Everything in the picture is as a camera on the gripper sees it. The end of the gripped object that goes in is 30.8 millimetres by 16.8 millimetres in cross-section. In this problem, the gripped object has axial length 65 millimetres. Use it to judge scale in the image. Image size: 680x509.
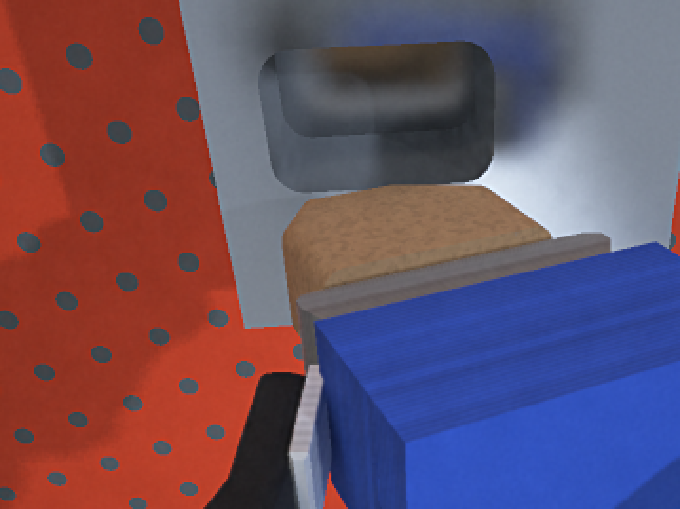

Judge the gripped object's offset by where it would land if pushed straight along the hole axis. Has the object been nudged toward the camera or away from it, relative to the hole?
Away from it

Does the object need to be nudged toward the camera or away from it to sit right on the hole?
Toward it

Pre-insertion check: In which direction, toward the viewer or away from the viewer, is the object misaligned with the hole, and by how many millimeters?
Away from the viewer, 11.2 mm

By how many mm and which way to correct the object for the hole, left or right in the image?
4.6 mm right

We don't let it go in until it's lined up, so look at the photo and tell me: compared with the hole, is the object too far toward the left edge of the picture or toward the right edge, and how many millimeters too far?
Toward the left edge, 4.6 mm

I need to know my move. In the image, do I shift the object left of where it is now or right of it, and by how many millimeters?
Right of it, 4.6 mm

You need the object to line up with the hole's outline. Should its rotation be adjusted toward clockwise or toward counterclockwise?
It should be adjusted toward counterclockwise.

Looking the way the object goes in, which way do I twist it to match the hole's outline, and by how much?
Counterclockwise, 2°

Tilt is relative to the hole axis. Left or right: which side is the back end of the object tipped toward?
Right
